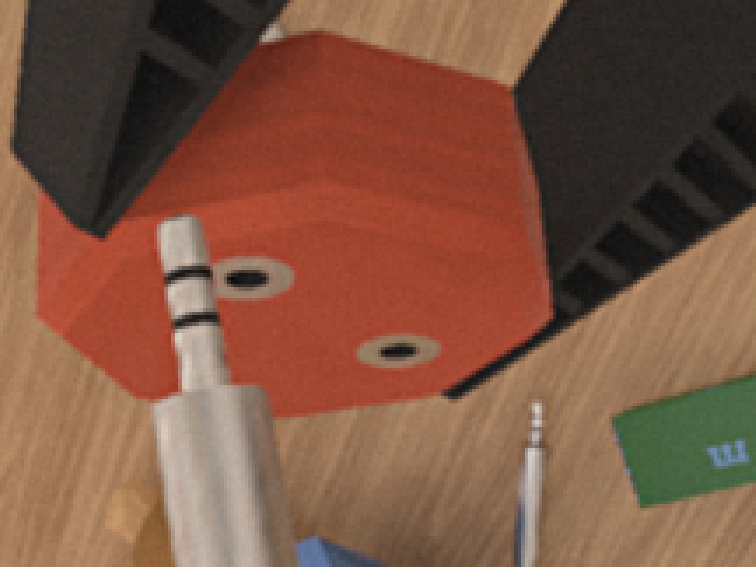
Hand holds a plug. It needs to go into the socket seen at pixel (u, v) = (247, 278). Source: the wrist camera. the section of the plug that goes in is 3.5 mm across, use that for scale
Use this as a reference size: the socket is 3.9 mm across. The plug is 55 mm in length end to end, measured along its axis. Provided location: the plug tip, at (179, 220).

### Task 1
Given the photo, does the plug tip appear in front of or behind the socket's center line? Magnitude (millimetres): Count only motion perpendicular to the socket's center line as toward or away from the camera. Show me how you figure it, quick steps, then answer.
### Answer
Tip at (179, 220), socket at (247, 278)
Gap along the axis ≈ 2.7 mm
Pushed straight in, it lands at (179, 188)
Its miss has a component of 90.2 px toward the viewer
Scale that way ≈ 5.99 px/mm
Offset = 90.2 / 5.99 = 15.1 mm
=> 15.1 mm in front
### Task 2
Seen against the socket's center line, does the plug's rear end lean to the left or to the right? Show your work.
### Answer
Tip at (179, 220)
20 mm back along its center line: (223, 483)
If it were straight, that would be at (182, 478)
The difference has a component of 40.6 px to the right
At about 14.43 px/mm, that's 40.6 / 14.43 = 2.8 mm
Its rear end leans asin(2.8 / 20) = 8° that way, so its tip points to the left
=> Right
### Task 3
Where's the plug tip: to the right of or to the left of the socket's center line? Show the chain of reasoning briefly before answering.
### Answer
Tip at (179, 220), socket at (247, 278)
Gap along the axis ≈ 2.7 mm
Pushed straight in, it lands at (179, 188)
Its miss has a component of 65.6 px to the left
Scale that way ≈ 12.52 px/mm
Offset = 65.6 / 12.52 = 5.2 mm
=> Left
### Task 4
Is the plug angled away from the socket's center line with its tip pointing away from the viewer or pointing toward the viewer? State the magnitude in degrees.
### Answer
7 degrees toward
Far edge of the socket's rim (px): (246, 288)
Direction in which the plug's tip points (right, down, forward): [-0.17, -0.96, 0.22]
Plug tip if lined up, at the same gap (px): (248, 306)
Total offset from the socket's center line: 15.9 mm
